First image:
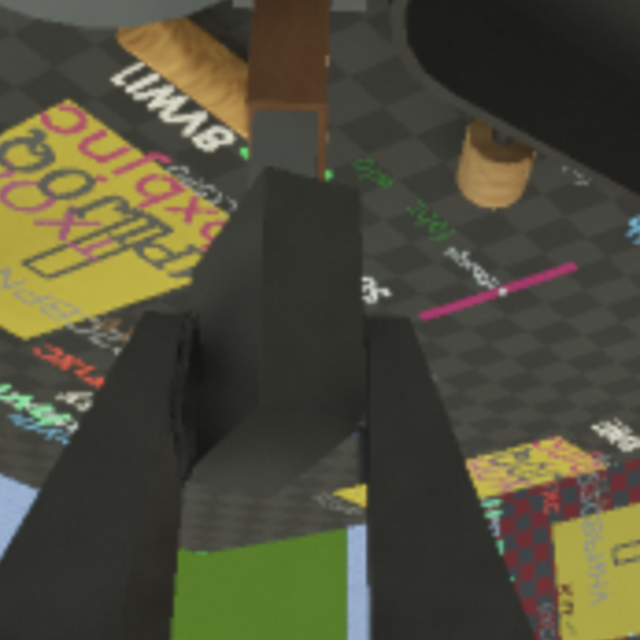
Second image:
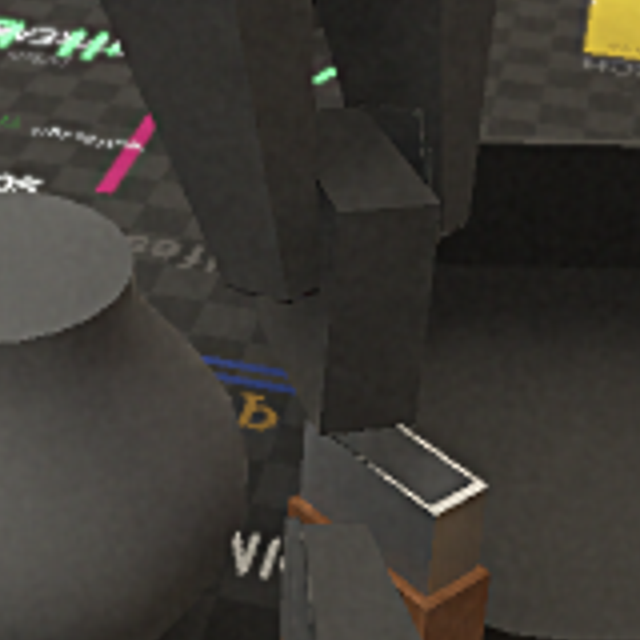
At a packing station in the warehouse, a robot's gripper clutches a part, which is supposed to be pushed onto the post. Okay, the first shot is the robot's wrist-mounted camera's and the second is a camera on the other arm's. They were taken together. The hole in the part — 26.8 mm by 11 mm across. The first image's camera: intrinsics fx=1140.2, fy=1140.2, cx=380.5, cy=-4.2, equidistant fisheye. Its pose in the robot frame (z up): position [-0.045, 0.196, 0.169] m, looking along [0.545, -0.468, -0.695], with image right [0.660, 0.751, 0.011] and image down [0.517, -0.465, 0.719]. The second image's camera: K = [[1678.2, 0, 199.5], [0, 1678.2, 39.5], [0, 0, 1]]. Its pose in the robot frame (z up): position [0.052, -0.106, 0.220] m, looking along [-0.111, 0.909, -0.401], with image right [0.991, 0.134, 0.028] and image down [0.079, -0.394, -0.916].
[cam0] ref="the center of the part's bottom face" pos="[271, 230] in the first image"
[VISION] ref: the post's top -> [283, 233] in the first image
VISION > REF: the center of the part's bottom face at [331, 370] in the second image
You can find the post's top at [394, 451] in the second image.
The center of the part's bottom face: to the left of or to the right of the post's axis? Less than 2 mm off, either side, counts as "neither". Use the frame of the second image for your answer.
Left
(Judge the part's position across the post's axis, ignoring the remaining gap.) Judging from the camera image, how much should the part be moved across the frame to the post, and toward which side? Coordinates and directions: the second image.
9.6 mm toward the right
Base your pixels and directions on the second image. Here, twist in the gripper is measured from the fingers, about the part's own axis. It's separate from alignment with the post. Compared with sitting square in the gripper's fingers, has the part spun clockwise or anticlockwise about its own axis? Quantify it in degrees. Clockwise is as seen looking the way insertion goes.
25° clockwise
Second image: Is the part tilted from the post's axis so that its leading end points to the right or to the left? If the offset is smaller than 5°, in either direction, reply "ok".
ok
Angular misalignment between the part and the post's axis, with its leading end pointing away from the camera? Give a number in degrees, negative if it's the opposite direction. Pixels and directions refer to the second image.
-1
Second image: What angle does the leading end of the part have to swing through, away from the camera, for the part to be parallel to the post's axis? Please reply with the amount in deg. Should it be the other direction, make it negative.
1
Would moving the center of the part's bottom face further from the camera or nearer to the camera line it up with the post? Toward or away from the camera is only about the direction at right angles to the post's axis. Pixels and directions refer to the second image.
Nearer
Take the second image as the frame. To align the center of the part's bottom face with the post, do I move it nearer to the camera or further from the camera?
Nearer
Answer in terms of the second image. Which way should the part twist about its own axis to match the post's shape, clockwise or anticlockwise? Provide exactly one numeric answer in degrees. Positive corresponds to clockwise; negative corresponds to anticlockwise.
-24
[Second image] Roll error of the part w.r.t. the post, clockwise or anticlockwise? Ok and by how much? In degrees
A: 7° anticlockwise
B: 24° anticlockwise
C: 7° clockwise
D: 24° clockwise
D
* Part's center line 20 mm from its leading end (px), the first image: [268, 356]
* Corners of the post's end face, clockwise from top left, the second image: [305, 418], [356, 394], [487, 486], [435, 515]
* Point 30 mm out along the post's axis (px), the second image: [411, 265]
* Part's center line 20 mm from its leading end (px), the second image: [343, 247]
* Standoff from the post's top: 7.2 mm
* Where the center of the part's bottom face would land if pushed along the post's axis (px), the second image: [328, 412]
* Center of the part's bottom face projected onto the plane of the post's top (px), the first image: [273, 189]
